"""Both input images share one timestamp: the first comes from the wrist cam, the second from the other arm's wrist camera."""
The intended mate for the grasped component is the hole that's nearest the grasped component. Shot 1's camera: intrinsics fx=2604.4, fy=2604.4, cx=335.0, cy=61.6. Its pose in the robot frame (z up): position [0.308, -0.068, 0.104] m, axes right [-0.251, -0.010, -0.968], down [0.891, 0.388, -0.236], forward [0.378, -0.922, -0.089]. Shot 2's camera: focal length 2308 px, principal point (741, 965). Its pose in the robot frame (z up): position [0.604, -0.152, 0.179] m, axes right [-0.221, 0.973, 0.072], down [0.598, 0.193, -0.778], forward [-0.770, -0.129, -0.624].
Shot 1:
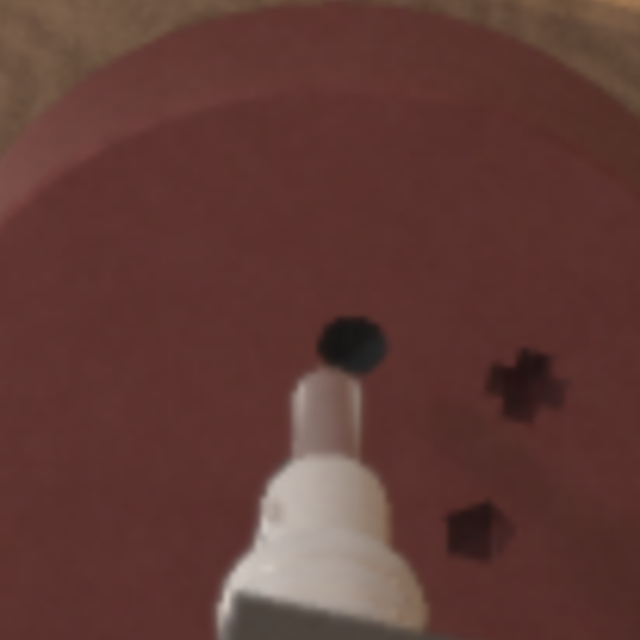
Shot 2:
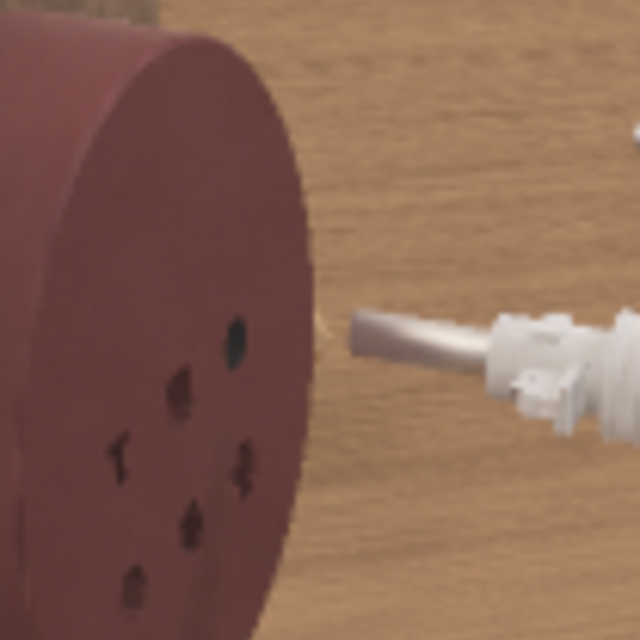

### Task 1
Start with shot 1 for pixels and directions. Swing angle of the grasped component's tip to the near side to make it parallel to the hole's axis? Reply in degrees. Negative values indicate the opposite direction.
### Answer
0.0
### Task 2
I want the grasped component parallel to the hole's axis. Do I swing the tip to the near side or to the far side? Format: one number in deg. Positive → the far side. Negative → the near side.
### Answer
0.0
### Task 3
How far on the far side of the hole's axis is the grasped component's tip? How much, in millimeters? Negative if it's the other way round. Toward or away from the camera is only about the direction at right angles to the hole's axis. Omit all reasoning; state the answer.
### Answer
-2.5
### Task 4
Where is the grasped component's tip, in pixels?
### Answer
(328, 396)
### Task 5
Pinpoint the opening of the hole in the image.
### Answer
(352, 346)
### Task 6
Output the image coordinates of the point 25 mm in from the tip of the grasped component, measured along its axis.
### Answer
(323, 599)
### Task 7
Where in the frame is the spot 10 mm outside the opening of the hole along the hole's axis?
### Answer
(352, 414)
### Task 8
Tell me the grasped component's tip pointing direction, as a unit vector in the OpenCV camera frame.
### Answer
[0.01, -0.39, 0.92]
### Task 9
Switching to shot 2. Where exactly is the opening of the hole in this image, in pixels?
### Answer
(235, 343)
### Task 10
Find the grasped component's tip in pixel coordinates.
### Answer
(356, 333)
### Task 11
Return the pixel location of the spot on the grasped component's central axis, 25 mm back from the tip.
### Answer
(600, 373)
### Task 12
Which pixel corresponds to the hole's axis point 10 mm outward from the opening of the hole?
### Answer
(331, 359)
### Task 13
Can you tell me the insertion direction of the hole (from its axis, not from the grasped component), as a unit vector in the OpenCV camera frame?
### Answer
[-0.97, -0.19, 0.13]
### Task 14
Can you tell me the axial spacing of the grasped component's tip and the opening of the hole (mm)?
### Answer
11.9 mm
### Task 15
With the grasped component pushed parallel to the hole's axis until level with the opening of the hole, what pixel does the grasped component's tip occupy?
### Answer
(242, 314)
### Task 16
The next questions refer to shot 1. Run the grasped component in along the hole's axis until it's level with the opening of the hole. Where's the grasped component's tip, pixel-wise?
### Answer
(330, 316)
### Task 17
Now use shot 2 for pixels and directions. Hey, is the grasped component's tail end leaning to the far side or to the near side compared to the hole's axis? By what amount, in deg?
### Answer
0.0°
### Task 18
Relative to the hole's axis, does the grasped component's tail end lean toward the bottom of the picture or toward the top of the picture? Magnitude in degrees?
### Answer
0.0°
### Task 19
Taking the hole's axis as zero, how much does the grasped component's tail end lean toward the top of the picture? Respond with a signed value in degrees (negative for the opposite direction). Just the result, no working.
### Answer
0.0
